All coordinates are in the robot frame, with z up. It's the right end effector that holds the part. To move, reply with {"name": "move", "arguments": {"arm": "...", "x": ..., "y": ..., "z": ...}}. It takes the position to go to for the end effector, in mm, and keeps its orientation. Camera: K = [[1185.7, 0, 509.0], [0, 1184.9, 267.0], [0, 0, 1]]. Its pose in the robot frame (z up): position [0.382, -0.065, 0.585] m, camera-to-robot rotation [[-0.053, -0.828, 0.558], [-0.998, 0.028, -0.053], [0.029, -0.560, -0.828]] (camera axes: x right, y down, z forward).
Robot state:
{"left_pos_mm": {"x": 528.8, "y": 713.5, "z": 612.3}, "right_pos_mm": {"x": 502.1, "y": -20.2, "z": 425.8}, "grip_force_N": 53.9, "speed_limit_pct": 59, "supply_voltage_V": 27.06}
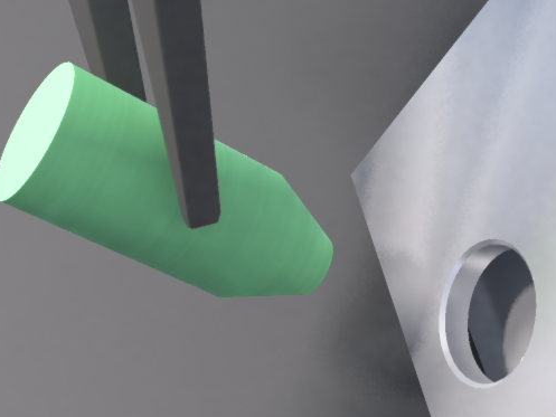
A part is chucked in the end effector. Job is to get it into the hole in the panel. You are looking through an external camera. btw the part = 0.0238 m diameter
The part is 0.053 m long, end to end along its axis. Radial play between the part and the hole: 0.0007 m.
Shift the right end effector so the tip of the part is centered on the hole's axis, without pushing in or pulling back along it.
{"name": "move", "arguments": {"arm": "right", "x": 487.6, "y": -32.7, "z": 437.0}}

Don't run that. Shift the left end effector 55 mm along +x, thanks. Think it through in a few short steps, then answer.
Now at {"x": 528.8, "y": 713.5, "z": 612.3}
Move by {"x": 55.0, "y": 0.0, "z": 0.0}
x: 528.8 + 55.0 = 583.8
y: 713.5 + 0.0 = 713.5
z: 612.3 + 0.0 = 612.3
So: {"name": "move", "arguments": {"arm": "left", "x": 583.8, "y": 713.5, "z": 612.3}}

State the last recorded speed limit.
59%
